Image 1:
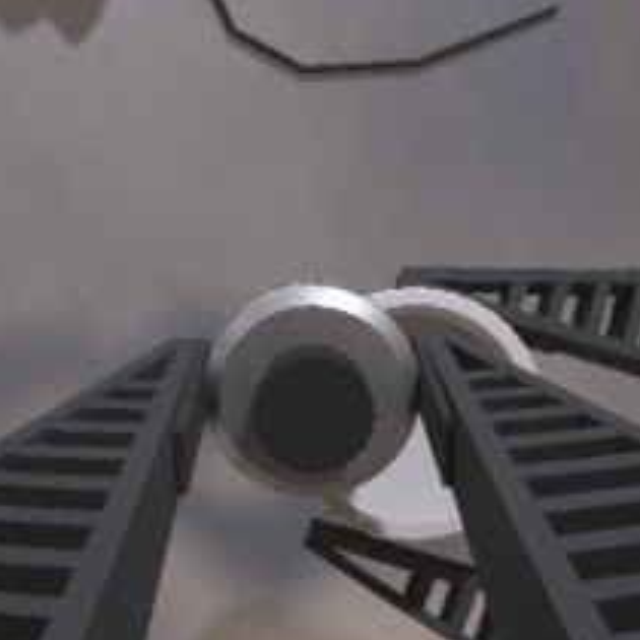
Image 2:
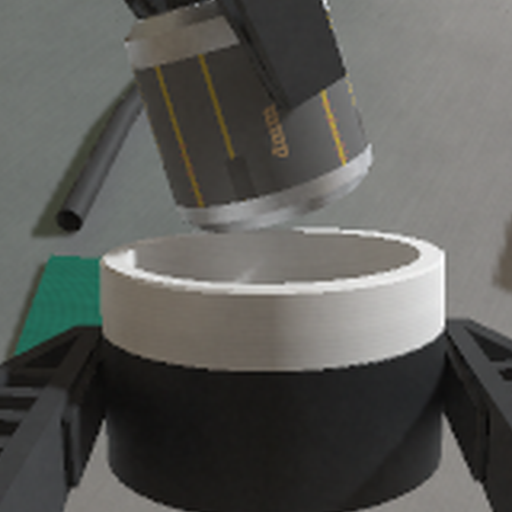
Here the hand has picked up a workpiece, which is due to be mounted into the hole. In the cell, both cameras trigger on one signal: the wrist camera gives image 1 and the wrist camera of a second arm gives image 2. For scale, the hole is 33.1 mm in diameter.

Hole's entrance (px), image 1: [416, 412]
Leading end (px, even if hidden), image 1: [310, 365]
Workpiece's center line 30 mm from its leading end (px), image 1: [312, 400]
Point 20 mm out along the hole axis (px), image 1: [432, 393]
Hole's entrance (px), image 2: [272, 253]
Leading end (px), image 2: [280, 200]
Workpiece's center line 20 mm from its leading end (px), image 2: [234, 51]
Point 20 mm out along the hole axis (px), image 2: [270, 75]
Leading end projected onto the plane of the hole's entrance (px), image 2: [281, 230]
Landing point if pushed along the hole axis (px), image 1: [310, 369]

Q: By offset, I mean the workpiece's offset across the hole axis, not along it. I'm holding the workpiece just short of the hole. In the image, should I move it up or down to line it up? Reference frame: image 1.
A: down

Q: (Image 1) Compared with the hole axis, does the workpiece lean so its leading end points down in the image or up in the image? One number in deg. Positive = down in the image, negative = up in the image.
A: -17

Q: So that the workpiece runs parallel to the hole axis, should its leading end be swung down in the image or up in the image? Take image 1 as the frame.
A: Down

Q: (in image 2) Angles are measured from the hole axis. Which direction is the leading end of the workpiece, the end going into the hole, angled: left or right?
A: right

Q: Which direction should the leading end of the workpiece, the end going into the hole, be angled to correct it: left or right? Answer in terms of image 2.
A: left
